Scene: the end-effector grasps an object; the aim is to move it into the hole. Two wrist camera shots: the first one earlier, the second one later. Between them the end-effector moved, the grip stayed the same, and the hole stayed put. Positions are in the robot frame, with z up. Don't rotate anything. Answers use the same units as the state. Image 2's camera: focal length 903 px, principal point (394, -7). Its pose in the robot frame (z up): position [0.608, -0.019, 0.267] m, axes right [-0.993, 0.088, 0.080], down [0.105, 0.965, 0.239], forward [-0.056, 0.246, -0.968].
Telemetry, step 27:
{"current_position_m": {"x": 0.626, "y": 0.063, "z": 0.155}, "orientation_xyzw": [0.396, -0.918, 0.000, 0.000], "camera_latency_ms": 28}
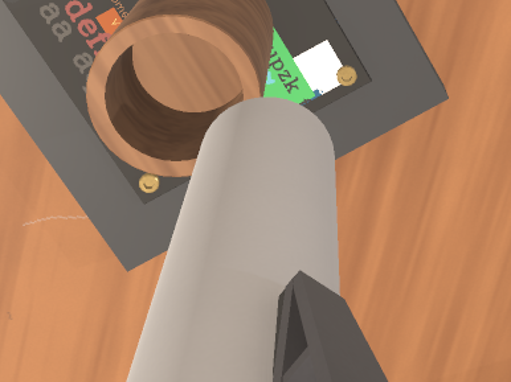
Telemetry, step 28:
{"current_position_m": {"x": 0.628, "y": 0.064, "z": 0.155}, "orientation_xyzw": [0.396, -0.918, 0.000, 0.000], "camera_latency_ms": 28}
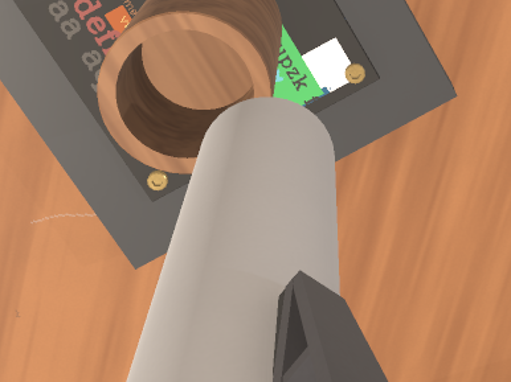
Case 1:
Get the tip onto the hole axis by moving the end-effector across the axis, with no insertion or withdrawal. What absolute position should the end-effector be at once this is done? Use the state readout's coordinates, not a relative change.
{"x": 0.646, "y": 0.050, "z": 0.155}
